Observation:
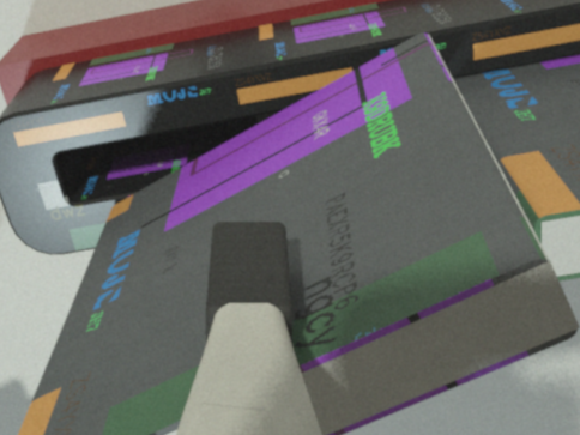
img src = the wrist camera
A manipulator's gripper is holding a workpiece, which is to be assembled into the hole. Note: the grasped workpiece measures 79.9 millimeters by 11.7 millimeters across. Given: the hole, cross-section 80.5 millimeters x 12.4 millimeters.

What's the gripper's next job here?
Tilt the workpiece's tail end 2 degrees right, pivoting on its leading end. Turn it 20 degrees clockwise, as seen from its tail end. Shift the workpiece 8.5 mm left and 1.7 mm farther from the camera. Then guide it straight in.

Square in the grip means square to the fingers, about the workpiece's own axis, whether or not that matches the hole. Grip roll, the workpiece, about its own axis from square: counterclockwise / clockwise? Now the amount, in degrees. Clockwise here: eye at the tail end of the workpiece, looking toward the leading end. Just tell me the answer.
counterclockwise, 31 degrees

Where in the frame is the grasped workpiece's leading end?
[270, 147]

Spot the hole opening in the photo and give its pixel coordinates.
[232, 148]

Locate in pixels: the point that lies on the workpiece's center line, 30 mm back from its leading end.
[267, 202]

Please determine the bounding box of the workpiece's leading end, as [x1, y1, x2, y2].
[108, 29, 449, 248]

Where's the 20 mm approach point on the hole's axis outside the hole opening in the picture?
[230, 182]

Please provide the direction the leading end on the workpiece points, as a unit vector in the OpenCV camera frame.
[0.04, -0.55, 0.83]

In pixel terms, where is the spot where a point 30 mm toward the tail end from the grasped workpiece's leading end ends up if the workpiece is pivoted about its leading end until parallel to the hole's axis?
[273, 201]

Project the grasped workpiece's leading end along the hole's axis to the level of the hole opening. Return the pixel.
[270, 141]

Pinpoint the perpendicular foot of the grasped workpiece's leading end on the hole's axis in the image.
[232, 155]
